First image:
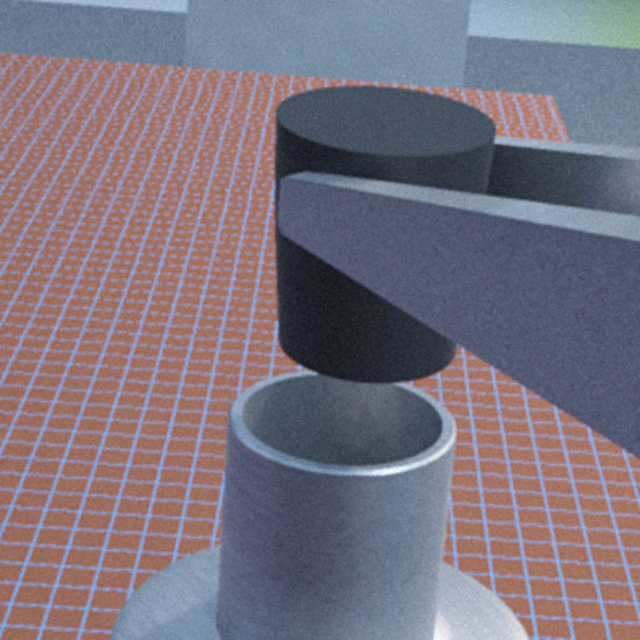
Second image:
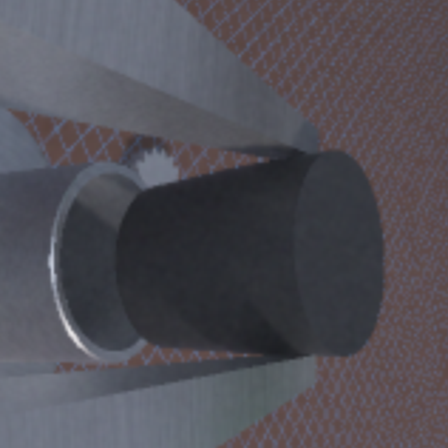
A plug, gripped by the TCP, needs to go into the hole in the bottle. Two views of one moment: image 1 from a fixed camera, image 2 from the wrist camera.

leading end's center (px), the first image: [367, 342]
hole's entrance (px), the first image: [342, 417]
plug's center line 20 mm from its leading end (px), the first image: [378, 204]
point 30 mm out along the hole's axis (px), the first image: [359, 212]
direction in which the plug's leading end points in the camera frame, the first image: [-0.08, 0.93, 0.35]
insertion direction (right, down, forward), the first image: [-0.08, 0.94, 0.32]
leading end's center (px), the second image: [163, 266]
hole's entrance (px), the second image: [115, 261]
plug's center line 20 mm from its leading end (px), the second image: [271, 258]
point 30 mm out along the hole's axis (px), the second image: [270, 254]
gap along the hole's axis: 0.0117 m
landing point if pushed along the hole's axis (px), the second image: [107, 269]
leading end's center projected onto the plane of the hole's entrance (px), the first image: [360, 420]
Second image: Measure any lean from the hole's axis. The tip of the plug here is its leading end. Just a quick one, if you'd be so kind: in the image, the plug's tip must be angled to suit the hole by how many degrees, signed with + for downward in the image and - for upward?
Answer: -2°
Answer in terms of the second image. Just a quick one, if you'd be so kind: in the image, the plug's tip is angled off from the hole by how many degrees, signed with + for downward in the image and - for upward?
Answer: +2°
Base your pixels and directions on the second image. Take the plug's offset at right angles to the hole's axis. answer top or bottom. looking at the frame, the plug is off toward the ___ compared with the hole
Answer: bottom
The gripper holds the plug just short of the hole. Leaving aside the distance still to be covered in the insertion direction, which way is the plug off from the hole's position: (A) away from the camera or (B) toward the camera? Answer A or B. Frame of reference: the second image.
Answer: B
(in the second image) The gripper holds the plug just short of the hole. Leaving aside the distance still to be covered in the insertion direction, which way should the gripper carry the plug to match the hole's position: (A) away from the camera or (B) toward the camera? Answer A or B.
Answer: A
